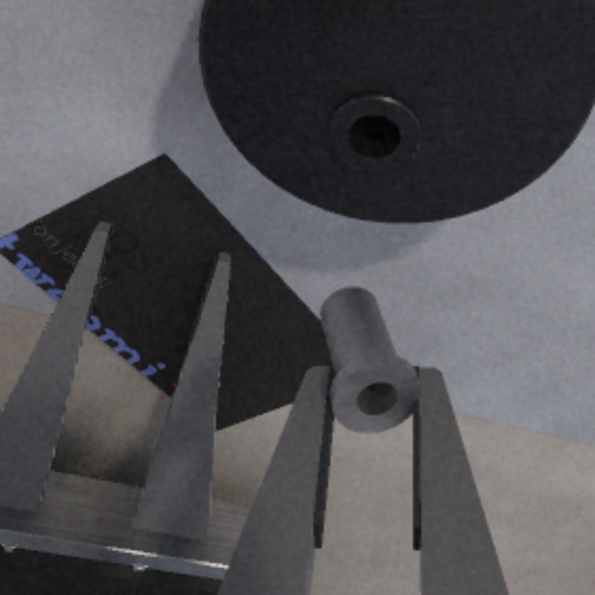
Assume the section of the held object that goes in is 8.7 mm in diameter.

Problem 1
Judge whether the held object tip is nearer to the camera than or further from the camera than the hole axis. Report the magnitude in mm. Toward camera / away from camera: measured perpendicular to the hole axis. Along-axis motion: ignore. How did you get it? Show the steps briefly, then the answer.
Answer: Tip at x=349, y=311, hole at x=374, y=137
Gap along the axis ≈ 35.0 mm
Pushed straight in, it lands at x=360, y=168
Its miss has a component of 32.4 px further from the camera
Scale that way ≈ 4.55 px/mm
Offset = 32.4 / 4.55 = 7.1 mm
=> further, 7.1 mm

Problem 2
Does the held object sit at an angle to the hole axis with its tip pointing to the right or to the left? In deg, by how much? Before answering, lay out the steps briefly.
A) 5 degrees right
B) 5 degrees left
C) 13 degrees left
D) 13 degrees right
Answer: Tip at x=349, y=311
10 mm back along its center line: x=362, y=353
If it were straight, that would be at x=345, y=363
The difference has a component of 16.8 px to the right
At about 7.21 px/mm, that's 16.8 / 7.21 = 2.3 mm
Its tail end leans asin(2.3 / 10) = 13° that way, so its tip points to the left
=> C

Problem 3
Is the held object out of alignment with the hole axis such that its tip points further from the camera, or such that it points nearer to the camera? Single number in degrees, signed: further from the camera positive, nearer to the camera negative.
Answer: 11
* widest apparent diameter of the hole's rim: 53 px
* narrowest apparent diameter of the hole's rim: 43 px
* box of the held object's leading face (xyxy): [320, 286, 377, 334]
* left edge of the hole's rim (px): x=347, y=135
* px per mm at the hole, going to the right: 5.7
